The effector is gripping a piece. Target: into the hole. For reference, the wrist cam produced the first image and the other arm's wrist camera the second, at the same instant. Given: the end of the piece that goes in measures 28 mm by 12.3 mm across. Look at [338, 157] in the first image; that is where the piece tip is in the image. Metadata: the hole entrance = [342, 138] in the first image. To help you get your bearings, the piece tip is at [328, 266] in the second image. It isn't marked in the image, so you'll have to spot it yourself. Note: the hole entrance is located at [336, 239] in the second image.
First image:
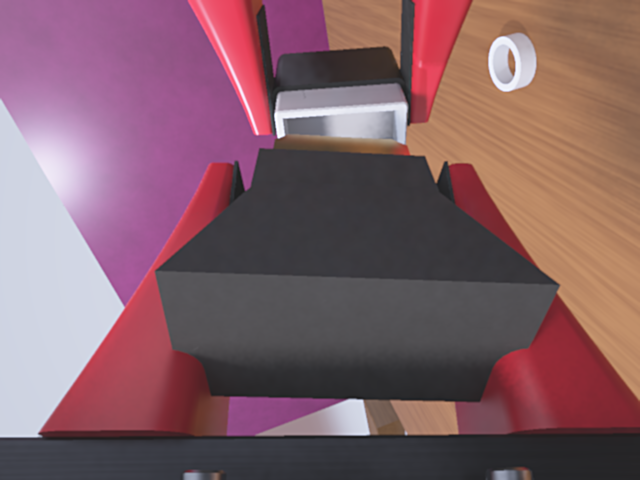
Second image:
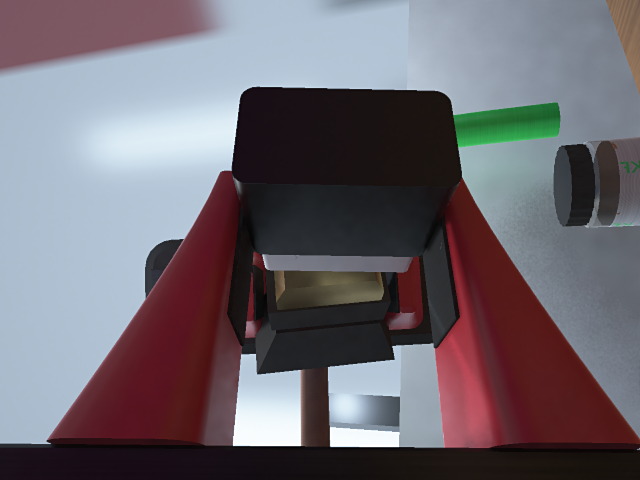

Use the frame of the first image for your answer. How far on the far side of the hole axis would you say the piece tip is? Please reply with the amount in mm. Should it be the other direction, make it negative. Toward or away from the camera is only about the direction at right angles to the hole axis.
-2
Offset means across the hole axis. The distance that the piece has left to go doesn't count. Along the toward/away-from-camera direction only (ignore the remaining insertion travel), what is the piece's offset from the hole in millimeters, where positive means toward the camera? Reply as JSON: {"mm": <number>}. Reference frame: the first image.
{"mm": 2}
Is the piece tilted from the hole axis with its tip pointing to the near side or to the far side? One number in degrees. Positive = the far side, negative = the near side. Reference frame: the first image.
2.6
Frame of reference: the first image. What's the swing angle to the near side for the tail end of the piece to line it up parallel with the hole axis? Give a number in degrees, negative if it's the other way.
-2.6
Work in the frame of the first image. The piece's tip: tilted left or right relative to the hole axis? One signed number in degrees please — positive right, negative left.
0.5
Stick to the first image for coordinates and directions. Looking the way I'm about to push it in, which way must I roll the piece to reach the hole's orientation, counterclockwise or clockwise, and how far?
Counterclockwise, 7.0°.
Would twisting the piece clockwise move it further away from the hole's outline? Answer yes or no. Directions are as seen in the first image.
Yes
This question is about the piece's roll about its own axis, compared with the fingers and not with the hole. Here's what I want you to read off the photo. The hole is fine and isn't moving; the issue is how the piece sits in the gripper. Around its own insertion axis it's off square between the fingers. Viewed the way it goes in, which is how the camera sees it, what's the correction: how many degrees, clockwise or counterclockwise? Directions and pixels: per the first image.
2.7 degrees counterclockwise
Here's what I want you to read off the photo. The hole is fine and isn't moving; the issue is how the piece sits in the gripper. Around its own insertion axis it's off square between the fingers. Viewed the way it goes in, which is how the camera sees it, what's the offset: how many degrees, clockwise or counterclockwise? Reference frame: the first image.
2.7 degrees clockwise
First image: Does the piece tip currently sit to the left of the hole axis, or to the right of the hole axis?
left
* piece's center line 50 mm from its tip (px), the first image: [350, 322]
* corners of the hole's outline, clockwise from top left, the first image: [282, 118], [401, 109], [398, 157], [288, 164]
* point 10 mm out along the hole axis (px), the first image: [344, 158]
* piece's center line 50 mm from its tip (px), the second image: [323, 328]
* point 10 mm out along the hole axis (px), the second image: [334, 257]
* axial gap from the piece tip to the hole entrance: 12 mm
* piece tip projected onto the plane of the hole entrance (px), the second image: [330, 245]
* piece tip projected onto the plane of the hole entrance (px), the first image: [336, 132]
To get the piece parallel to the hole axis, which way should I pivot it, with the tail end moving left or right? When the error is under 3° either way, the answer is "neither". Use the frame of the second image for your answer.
neither
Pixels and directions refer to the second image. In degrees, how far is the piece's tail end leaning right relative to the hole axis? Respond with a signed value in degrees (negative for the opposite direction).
-0.5
